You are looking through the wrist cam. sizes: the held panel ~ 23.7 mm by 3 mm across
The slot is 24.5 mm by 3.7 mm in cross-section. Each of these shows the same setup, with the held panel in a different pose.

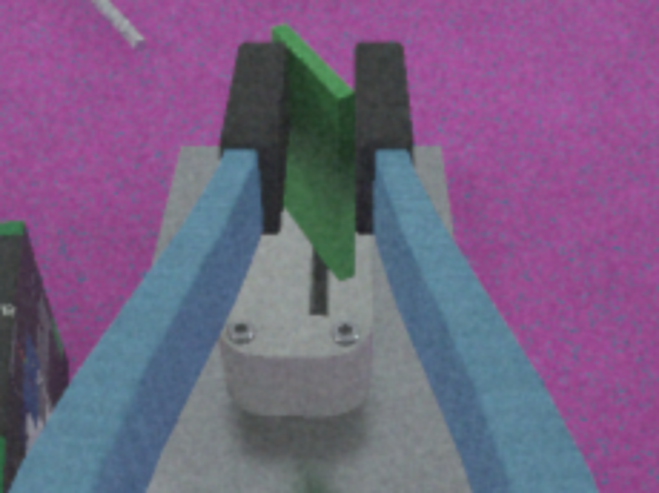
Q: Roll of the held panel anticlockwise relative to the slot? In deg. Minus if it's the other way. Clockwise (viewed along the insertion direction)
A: 28
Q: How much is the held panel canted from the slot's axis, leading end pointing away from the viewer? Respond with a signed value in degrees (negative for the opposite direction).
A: 0
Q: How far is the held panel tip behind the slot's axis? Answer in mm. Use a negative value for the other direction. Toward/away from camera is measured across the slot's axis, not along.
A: -16.1
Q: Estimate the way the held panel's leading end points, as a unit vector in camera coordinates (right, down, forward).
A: [0.00, 0.86, 0.51]

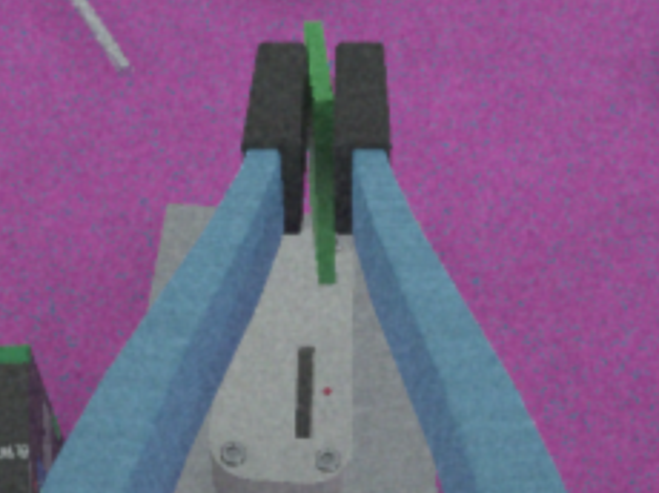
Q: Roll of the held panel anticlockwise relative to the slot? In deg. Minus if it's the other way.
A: 6
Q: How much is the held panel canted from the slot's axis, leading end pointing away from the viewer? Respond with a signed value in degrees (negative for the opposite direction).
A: -8
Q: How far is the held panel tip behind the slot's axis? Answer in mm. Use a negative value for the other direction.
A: 0.1
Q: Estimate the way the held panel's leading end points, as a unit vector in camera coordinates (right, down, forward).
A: [0.00, 0.86, 0.51]

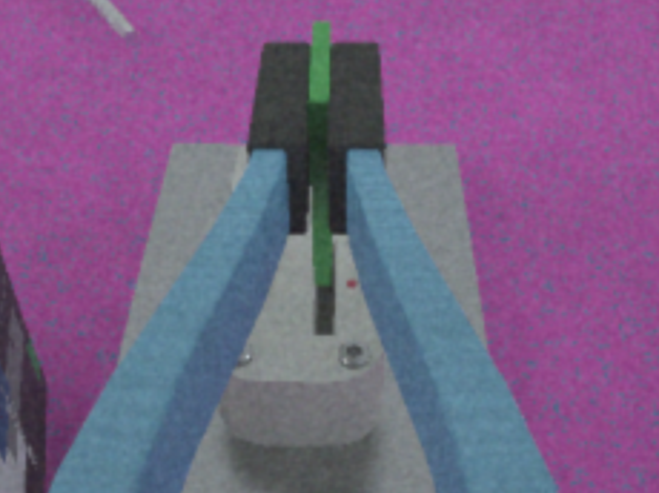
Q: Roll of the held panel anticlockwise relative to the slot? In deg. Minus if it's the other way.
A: 0
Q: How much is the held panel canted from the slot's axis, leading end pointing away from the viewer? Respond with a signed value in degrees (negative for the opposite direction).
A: 0
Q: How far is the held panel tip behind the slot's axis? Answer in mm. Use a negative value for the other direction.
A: 0.0
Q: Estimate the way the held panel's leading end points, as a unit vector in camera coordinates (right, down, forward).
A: [0.00, 0.86, 0.51]

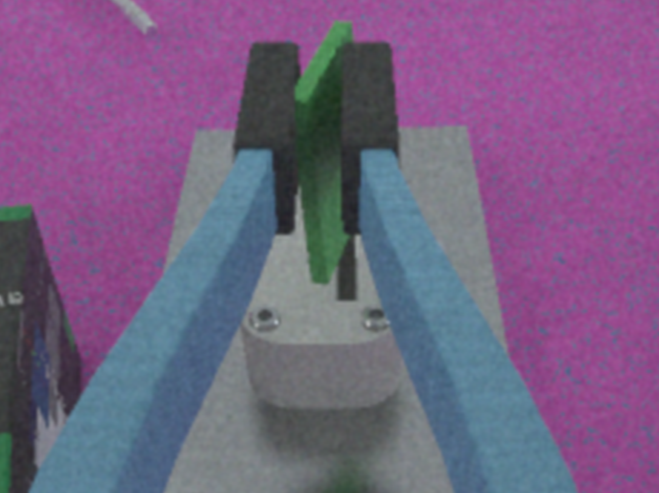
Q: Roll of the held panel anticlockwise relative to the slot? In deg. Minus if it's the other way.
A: -16
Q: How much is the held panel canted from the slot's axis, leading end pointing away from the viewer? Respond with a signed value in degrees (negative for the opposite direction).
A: 0
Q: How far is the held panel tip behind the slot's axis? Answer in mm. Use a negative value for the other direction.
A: -10.8
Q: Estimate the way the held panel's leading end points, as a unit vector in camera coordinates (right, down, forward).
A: [0.07, 0.86, 0.50]

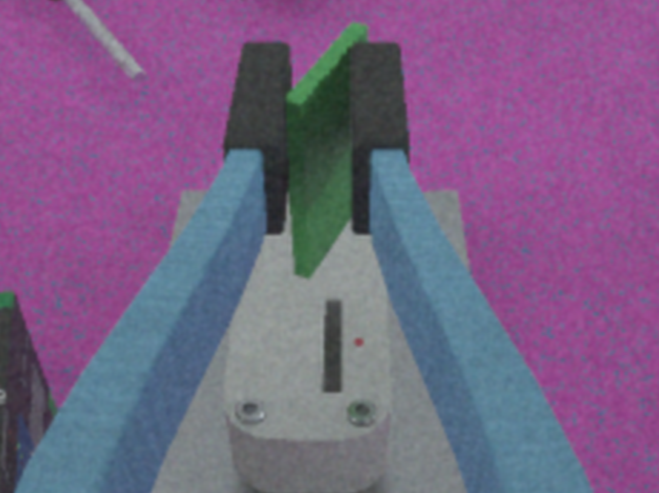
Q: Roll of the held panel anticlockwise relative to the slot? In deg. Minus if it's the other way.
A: -25
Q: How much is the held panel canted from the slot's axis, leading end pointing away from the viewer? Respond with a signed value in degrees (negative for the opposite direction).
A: 3
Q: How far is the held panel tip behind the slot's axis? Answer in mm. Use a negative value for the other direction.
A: 3.7
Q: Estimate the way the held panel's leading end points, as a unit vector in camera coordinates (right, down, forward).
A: [0.01, 0.84, 0.55]

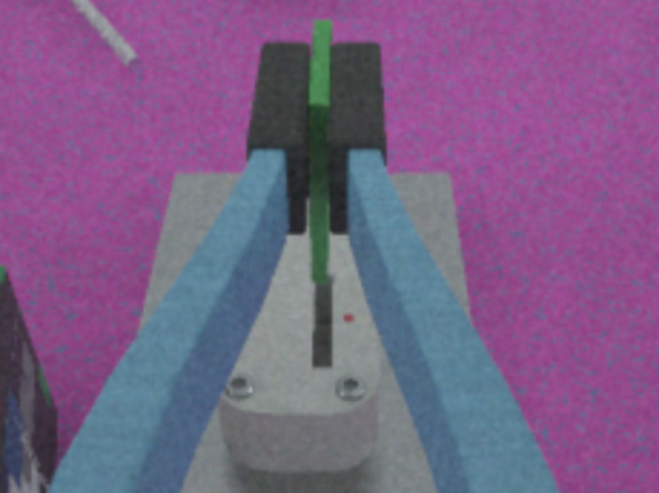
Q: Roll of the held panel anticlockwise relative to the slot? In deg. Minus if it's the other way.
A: 0
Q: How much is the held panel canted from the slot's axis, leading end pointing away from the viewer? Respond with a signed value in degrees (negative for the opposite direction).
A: 2
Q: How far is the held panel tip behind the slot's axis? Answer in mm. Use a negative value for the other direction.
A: -0.1
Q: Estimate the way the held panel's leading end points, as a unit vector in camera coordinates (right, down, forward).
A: [-0.02, 0.84, 0.53]

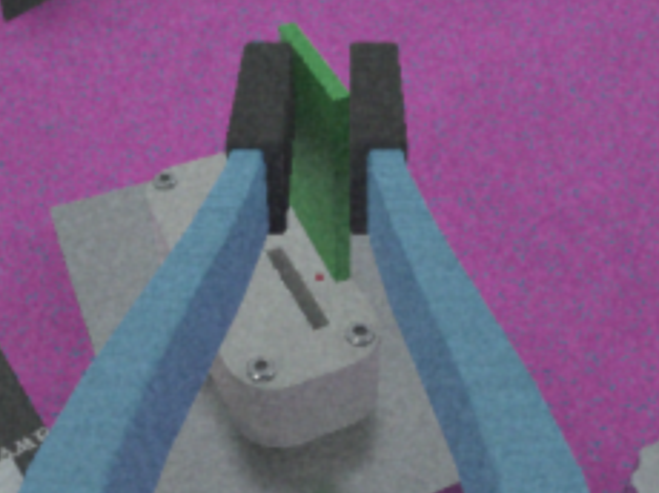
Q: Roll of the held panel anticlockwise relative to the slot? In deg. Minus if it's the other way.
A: -3
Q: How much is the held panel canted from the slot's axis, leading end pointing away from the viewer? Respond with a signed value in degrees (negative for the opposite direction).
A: 0
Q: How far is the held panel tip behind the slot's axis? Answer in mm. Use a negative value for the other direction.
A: -9.6
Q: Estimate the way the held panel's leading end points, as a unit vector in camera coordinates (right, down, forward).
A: [0.00, 0.86, 0.51]

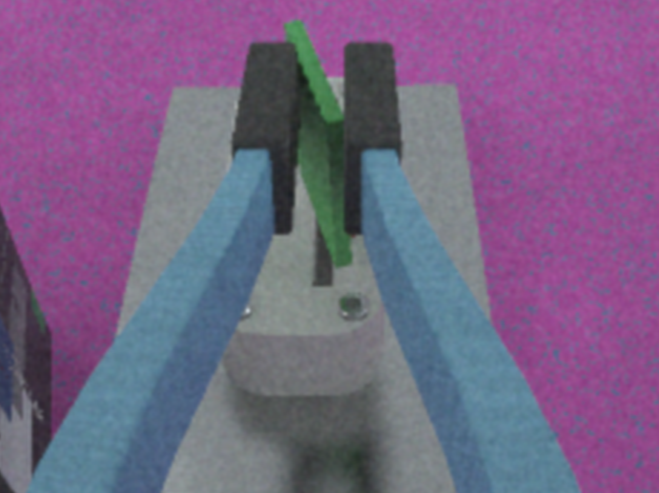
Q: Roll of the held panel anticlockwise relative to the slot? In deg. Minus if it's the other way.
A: 18
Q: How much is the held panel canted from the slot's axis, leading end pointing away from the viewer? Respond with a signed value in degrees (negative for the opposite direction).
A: 6
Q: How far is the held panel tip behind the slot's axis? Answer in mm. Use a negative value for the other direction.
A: 0.1
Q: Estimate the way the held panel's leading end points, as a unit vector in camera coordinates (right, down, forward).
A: [0.03, 0.74, 0.67]
